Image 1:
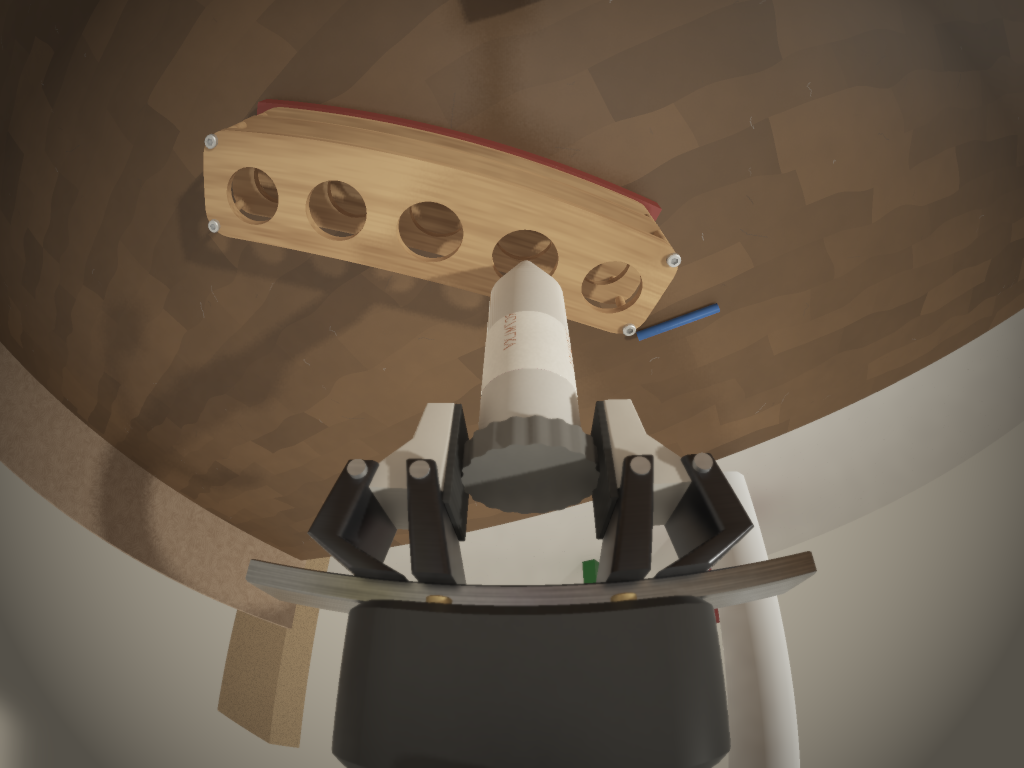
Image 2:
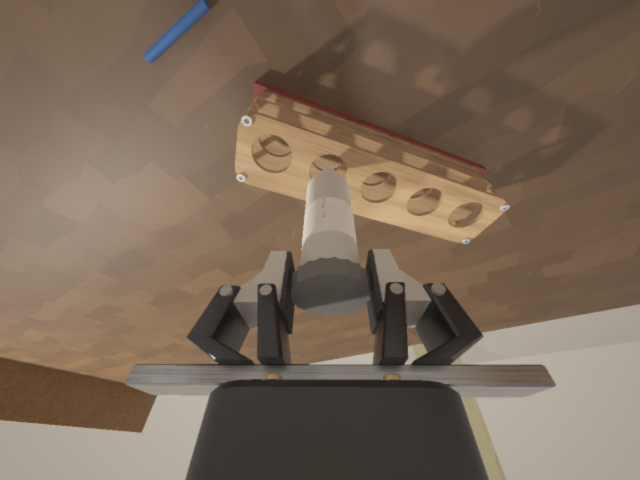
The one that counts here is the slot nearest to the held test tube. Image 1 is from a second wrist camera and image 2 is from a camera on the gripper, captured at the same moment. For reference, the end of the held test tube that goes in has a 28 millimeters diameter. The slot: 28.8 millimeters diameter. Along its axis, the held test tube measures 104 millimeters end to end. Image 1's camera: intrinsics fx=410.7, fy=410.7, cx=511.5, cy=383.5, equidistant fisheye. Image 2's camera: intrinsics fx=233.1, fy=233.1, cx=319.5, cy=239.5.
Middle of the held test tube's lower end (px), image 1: [525, 267]
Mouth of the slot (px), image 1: [525, 259]
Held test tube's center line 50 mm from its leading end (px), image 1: [527, 342]
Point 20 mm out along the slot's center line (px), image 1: [525, 284]
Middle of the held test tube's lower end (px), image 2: [327, 171]
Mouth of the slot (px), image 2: [328, 172]
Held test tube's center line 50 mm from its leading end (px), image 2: [328, 215]
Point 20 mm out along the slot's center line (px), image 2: [328, 187]
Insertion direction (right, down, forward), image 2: [0.01, -0.72, 0.69]
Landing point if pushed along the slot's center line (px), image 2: [327, 169]
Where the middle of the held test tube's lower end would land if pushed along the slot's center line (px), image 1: [525, 264]
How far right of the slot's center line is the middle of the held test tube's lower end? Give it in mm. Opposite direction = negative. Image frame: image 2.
0
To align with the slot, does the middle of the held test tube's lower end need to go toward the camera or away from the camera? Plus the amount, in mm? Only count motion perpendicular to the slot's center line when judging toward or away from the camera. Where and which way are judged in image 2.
Away, 3 mm
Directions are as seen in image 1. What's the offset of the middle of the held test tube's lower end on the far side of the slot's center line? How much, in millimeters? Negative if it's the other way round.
3
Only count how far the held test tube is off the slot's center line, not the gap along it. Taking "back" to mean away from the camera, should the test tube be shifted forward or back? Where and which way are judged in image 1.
forward
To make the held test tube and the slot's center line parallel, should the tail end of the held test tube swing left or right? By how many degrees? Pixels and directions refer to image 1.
0.0°
